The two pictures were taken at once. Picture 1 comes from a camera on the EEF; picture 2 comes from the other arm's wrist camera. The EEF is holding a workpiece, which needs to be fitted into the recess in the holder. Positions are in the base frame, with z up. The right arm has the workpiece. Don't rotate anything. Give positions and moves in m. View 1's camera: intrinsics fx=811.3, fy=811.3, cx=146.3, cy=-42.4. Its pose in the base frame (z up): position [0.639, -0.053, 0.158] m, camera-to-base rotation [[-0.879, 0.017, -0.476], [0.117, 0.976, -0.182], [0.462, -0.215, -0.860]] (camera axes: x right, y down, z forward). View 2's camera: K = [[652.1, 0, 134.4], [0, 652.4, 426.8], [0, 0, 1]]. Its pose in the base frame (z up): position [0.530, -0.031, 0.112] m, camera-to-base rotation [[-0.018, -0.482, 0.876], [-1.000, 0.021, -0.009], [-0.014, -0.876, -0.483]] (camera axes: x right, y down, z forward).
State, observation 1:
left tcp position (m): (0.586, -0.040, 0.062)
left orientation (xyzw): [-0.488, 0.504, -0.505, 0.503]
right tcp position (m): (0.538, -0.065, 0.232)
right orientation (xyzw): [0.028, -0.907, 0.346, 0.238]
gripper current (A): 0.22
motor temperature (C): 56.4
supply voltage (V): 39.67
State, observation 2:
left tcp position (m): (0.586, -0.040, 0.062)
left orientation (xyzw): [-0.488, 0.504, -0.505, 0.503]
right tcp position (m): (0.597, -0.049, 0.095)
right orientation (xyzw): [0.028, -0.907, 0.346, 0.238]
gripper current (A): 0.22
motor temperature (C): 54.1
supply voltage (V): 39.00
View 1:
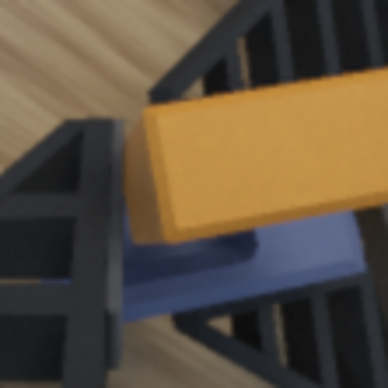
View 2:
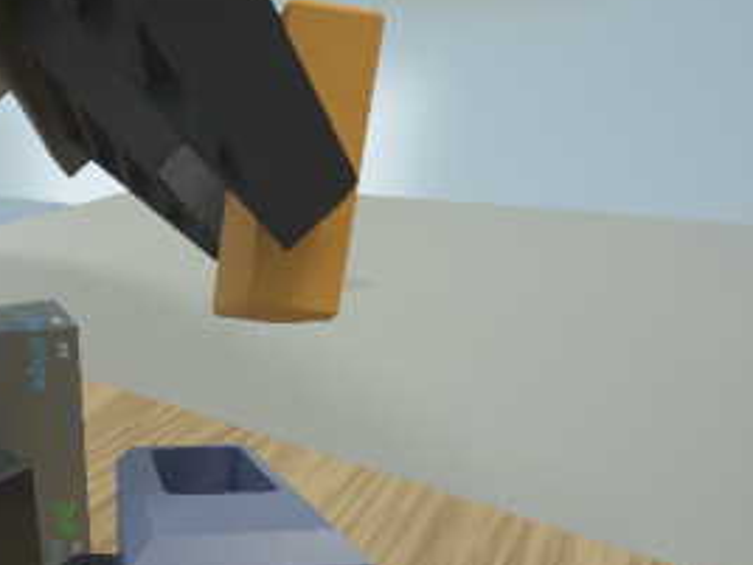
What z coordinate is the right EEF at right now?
0.095 m
